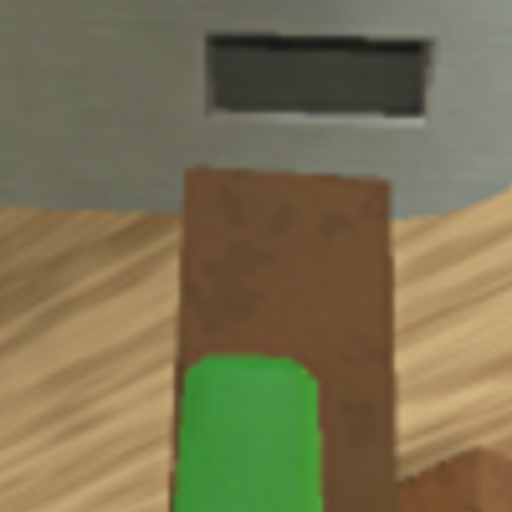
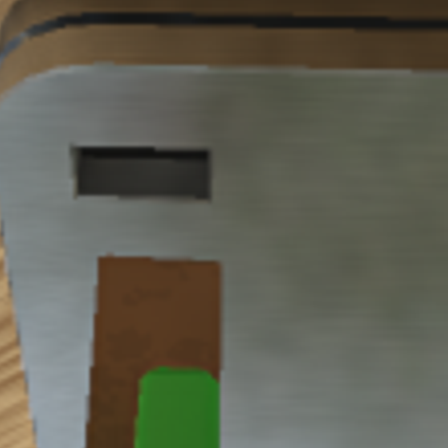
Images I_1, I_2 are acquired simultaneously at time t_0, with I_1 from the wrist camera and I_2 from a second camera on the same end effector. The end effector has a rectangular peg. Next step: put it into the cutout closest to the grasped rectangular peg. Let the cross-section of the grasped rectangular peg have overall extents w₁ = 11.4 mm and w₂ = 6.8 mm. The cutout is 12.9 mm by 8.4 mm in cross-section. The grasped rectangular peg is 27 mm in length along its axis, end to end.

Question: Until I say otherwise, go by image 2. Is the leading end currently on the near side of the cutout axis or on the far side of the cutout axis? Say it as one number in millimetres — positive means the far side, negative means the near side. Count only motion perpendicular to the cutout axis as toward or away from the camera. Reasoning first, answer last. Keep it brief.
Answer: Image 2: leading end at (159, 273), cutout at (142, 175)
Image 1: leading end at (284, 197), cutout at (318, 80)
Let g be the gap along the axis, d the offset away from image 2's camera, and s the offset to the right in image 2
s ≈ 2.1 mm
In image 2 it looks 9.1 mm out along the axis: 0.81 g + 0.58 d - 0.01 s = 9.1
In image 1 it looks 6.6 mm out along the axis: 0.82 g - 0.57 d - 0.03 s = 6.6
Solving: g = 9.7 mm, d = 2.2 mm
=> 2.2

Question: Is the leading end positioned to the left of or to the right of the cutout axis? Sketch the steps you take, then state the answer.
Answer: Leading end at (159, 273), cutout at (142, 175)
Gap along the axis ≈ 9.6 mm
Pushed straight in, it lands at (163, 189)
Its miss has a component of 21.4 px right
Scale that way ≈ 10.31 px/mm
Offset = 21.4 / 10.31 = 2.1 mm
=> Right

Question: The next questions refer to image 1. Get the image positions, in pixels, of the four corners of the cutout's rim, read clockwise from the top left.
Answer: (210, 36), (432, 42), (423, 122), (211, 115)

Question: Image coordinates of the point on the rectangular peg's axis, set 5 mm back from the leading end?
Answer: (283, 276)

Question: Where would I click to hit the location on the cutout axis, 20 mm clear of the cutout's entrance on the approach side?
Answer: (318, 387)

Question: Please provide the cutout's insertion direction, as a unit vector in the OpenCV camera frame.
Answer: [0.08, -0.75, 0.66]

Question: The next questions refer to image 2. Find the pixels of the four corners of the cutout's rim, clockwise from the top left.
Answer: (73, 147), (210, 151), (207, 201), (77, 198)

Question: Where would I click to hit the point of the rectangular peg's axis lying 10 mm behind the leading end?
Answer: (155, 367)

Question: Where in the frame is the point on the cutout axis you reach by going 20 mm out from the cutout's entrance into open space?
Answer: (132, 358)

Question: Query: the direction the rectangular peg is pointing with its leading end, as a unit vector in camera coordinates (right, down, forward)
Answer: [0.08, -0.75, 0.66]

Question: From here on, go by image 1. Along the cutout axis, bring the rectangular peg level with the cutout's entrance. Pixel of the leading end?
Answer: (285, 57)

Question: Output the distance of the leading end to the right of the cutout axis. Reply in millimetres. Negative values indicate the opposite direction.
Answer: -2.0

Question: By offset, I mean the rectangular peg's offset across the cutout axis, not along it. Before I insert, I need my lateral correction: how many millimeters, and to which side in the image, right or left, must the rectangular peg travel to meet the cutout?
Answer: 2.0 mm, right
